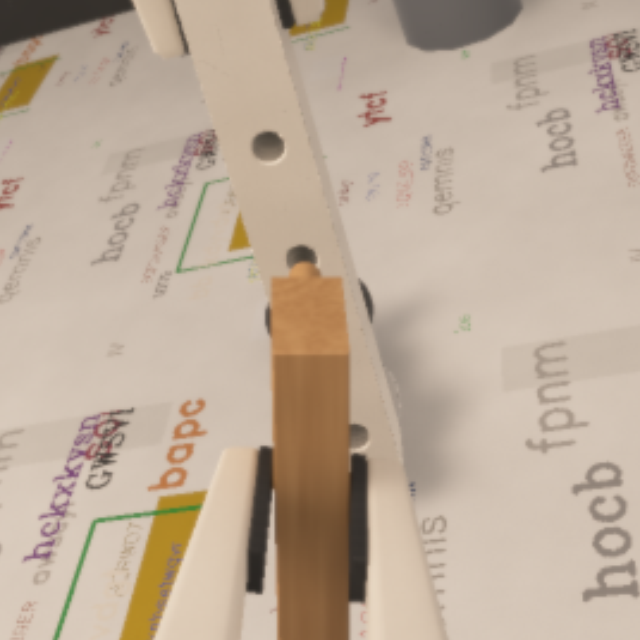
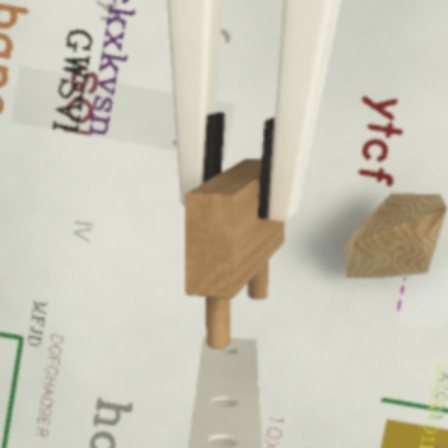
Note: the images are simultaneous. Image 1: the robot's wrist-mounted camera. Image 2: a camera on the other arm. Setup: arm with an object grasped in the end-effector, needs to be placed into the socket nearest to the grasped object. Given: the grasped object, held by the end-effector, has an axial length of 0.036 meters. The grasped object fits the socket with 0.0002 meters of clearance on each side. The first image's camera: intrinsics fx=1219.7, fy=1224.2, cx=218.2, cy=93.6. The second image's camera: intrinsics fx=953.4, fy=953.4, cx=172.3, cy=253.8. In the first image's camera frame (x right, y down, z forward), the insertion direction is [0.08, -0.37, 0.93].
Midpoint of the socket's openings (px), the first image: [328, 352]
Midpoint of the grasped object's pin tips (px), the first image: [306, 378]
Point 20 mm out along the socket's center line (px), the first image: [329, 418]
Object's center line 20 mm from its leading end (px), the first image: [309, 448]
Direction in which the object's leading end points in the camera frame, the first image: [0.04, -0.33, 0.94]
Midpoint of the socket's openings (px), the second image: [226, 374]
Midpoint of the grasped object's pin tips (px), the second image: [239, 319]
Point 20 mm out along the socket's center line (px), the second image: [230, 297]
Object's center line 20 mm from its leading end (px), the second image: [239, 239]
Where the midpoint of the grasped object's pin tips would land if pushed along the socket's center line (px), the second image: [236, 382]
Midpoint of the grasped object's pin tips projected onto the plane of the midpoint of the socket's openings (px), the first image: [307, 326]

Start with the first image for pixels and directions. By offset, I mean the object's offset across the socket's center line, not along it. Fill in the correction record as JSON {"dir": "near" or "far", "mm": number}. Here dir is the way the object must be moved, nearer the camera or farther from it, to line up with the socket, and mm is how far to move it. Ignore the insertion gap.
{"dir": "far", "mm": 5.3}

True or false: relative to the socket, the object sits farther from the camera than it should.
False

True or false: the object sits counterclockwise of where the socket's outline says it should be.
False.

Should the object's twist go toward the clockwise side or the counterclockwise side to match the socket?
counterclockwise

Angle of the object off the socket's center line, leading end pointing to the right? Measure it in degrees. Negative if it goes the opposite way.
-1.9

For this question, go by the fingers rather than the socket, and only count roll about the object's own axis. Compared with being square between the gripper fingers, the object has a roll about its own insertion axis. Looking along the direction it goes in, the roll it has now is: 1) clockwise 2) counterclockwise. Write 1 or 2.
2

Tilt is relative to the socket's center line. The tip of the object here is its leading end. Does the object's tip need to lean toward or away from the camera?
It needs to lean toward the camera.
